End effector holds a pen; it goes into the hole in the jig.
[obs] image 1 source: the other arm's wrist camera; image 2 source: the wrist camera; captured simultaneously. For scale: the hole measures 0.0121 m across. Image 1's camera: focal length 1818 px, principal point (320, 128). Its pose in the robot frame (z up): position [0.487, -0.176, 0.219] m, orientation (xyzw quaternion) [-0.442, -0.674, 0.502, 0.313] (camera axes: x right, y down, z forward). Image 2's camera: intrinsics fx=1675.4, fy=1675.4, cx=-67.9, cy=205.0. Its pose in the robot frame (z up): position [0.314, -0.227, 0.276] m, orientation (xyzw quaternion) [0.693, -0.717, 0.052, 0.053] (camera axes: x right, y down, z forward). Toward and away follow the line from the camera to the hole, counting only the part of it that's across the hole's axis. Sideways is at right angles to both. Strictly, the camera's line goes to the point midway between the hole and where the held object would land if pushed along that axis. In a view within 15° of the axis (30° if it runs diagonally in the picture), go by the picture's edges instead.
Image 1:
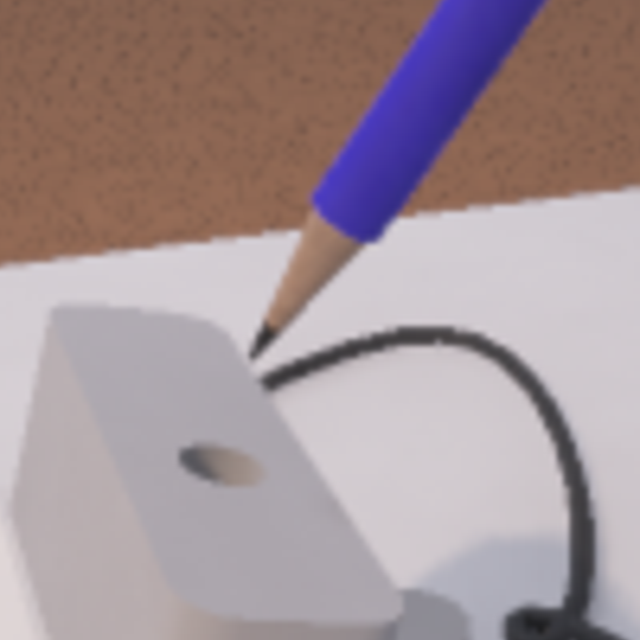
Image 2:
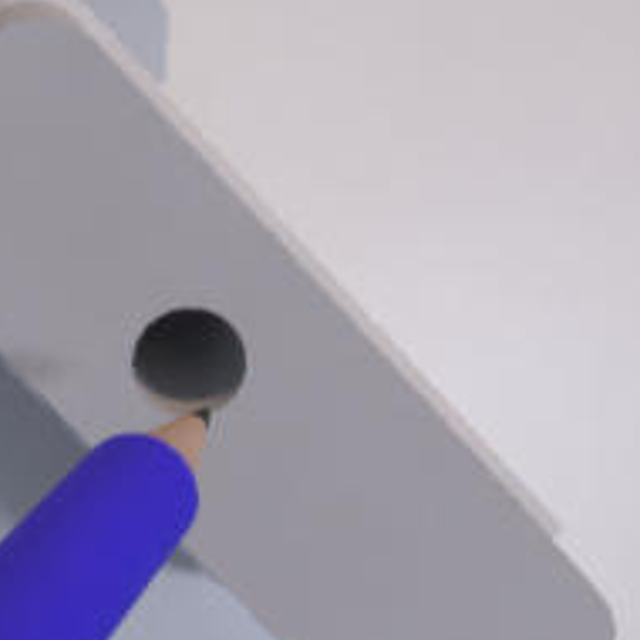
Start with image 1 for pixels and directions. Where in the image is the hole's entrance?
(223, 465)
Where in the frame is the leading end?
(250, 358)
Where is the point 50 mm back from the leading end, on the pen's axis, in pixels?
(458, 53)
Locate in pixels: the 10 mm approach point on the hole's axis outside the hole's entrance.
(239, 396)
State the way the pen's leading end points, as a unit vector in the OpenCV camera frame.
[-0.52, 0.79, 0.33]
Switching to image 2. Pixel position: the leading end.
(206, 412)
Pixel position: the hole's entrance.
(189, 362)
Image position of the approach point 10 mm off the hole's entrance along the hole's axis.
(200, 389)
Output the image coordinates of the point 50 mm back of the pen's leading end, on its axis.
(34, 613)
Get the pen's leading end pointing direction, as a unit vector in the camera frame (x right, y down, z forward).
[0.39, -0.17, 0.91]
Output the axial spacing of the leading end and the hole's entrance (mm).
15 mm
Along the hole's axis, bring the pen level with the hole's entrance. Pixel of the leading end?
(188, 370)
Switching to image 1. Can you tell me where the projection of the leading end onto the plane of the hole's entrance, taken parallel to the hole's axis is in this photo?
(226, 463)
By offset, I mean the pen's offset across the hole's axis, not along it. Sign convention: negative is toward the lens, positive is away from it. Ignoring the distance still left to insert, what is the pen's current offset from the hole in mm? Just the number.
1
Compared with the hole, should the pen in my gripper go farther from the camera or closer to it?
It should go closer to the camera.
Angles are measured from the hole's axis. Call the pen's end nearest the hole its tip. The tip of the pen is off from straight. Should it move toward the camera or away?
toward
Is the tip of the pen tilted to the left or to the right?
The tip is tilted to the left.
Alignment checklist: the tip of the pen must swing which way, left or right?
right
